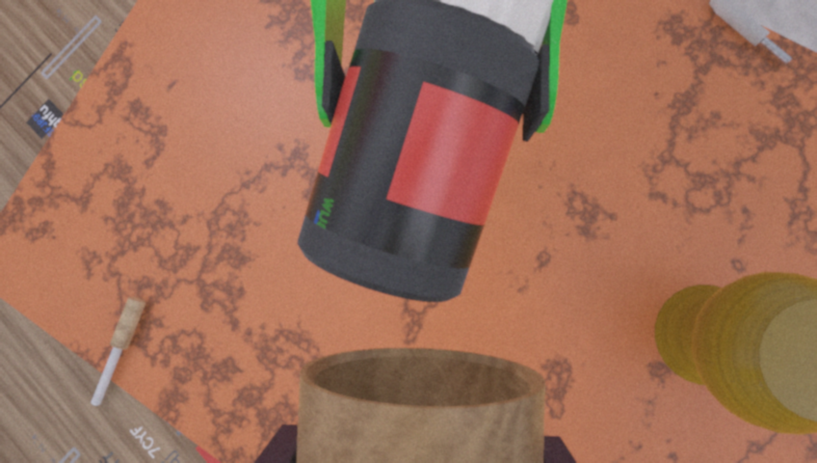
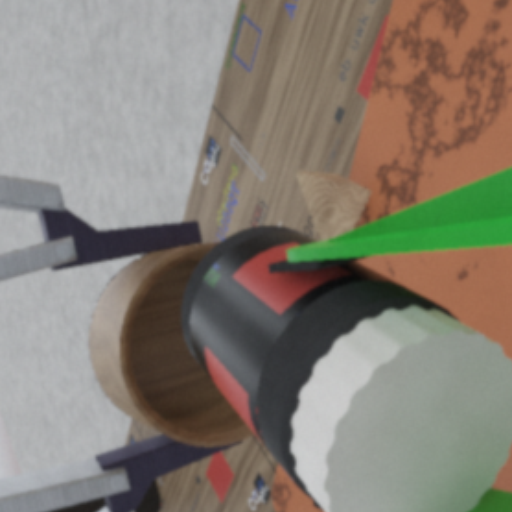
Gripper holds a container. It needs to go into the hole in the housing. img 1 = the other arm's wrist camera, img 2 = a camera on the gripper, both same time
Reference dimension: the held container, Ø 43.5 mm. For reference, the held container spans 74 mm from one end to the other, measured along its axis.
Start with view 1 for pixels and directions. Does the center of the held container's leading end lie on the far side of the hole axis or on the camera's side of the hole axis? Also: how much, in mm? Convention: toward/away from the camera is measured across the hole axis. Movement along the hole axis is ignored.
far side, 2.8 mm
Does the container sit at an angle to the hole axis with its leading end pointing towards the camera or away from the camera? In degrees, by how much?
away, 9°
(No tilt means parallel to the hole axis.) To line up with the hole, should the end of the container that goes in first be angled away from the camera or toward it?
toward
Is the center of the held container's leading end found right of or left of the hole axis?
left
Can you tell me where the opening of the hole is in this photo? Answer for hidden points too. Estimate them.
[421, 371]
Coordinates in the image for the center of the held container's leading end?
[378, 272]
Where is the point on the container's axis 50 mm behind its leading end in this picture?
[439, 80]
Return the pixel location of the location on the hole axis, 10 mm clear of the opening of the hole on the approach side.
[423, 331]
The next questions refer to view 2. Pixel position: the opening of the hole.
[221, 344]
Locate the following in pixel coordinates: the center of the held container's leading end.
[259, 304]
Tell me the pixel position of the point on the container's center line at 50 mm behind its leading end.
[357, 384]
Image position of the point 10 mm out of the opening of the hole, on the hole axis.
[236, 346]
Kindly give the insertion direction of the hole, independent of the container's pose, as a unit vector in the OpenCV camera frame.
[-0.56, -0.01, 0.83]
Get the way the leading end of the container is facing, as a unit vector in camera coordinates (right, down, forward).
[-0.47, -0.31, 0.82]
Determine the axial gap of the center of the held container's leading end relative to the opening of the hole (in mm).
24.2 mm
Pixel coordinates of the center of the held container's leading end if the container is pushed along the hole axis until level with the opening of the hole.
[220, 303]
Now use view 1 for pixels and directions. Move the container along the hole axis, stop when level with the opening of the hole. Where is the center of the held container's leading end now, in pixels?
[374, 367]
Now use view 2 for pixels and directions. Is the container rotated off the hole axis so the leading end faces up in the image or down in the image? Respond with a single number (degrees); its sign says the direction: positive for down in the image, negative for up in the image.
-18
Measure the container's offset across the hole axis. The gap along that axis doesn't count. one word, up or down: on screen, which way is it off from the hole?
up
